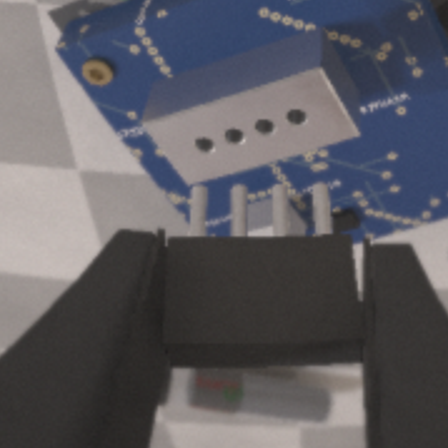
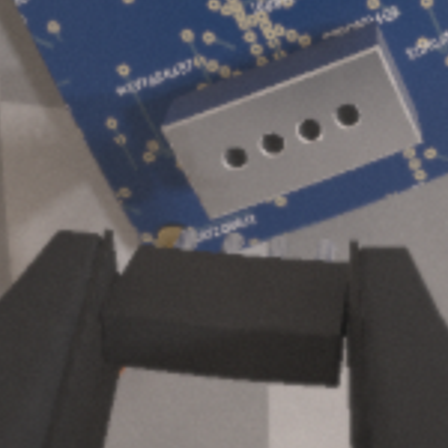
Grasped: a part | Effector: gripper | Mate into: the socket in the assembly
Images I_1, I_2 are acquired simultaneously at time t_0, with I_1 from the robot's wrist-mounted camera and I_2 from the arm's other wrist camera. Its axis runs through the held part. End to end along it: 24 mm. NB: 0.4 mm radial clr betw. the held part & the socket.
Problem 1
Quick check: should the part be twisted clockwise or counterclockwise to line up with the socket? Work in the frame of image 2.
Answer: counterclockwise
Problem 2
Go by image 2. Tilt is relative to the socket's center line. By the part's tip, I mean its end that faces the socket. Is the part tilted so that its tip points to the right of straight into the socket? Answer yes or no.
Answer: yes
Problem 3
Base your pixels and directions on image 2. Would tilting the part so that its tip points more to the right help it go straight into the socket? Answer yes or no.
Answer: no
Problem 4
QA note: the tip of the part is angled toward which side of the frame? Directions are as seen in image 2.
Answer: Right
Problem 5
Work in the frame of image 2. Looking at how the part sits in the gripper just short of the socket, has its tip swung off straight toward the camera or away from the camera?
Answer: Its tip has swung 5° away from the camera.
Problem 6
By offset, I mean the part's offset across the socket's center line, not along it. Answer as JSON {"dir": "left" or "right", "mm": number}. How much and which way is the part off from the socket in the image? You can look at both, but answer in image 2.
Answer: {"dir": "left", "mm": 2.4}
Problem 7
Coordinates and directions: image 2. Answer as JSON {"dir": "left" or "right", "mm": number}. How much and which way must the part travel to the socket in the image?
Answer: {"dir": "right", "mm": 2.4}
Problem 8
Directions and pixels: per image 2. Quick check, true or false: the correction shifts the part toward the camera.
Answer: True
